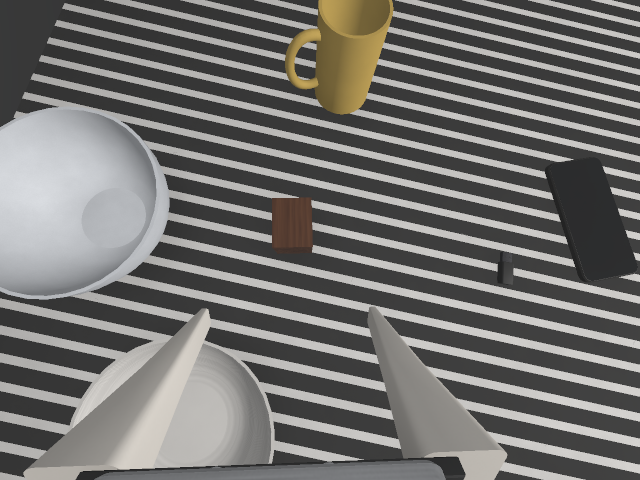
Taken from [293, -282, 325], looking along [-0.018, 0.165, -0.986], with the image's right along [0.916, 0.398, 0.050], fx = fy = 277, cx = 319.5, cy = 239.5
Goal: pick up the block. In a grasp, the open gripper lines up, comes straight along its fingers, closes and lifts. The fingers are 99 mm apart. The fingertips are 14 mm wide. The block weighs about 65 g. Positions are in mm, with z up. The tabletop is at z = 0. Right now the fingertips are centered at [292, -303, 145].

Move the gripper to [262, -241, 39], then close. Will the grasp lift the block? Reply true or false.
true

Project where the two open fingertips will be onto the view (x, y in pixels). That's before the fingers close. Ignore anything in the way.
[246, 236] and [341, 236]

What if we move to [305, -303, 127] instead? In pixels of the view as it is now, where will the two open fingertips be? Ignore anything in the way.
[236, 320] and [379, 318]

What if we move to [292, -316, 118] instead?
[214, 328] and [353, 326]

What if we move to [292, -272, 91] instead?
[249, 273] and [367, 273]

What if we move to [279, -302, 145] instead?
[191, 307] and [350, 305]

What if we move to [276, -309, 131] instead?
[191, 312] and [339, 311]

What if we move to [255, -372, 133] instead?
[111, 393] and [271, 389]

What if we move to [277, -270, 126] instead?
[221, 260] and [360, 259]

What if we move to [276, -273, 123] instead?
[219, 264] and [356, 264]
